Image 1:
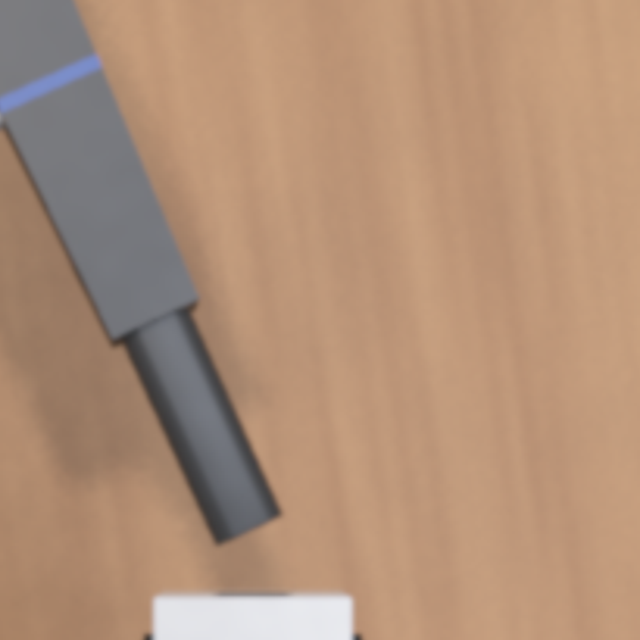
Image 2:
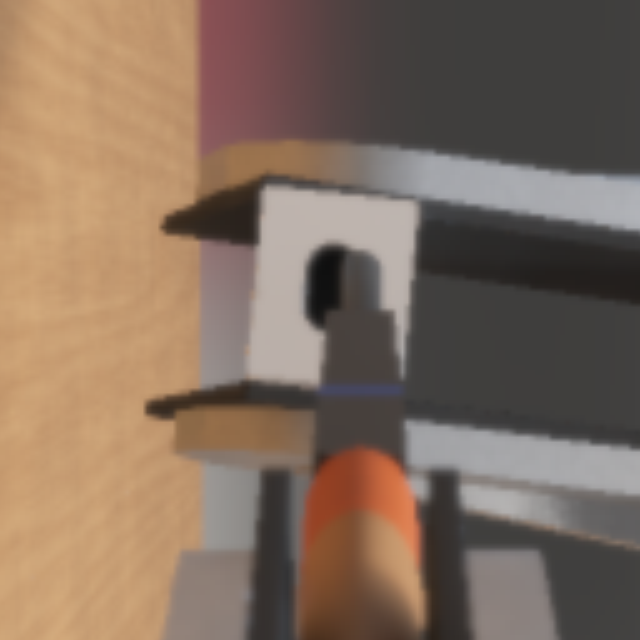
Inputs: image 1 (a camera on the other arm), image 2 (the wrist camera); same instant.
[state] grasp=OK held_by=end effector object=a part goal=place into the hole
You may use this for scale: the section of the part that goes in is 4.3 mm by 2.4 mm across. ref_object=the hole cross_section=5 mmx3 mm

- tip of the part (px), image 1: [250, 531]
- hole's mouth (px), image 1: [252, 594]
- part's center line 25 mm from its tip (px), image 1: [61, 119]
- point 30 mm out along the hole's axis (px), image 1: [252, 56]
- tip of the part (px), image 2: [360, 285]
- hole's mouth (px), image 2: [332, 288]
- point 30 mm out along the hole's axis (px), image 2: [359, 206]
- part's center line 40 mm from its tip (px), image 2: [359, 558]
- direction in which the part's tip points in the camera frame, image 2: [0.01, -0.47, 0.88]
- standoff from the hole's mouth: 4 mm
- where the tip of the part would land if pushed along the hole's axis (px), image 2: [357, 293]
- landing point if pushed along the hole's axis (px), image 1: [250, 595]
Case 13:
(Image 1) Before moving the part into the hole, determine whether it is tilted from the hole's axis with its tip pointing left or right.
right
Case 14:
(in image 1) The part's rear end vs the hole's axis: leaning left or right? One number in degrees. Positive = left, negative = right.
25
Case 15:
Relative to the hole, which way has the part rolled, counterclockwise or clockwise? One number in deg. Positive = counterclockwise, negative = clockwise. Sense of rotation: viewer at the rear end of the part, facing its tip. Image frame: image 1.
6
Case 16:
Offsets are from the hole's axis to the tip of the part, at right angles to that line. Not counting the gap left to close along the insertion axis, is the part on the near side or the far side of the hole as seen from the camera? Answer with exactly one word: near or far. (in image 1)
near
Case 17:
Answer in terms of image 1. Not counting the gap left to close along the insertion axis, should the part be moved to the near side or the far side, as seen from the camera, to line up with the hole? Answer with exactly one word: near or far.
far
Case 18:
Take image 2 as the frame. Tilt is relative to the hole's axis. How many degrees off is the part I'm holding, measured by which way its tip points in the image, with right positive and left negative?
3°
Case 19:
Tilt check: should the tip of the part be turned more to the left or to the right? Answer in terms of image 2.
left
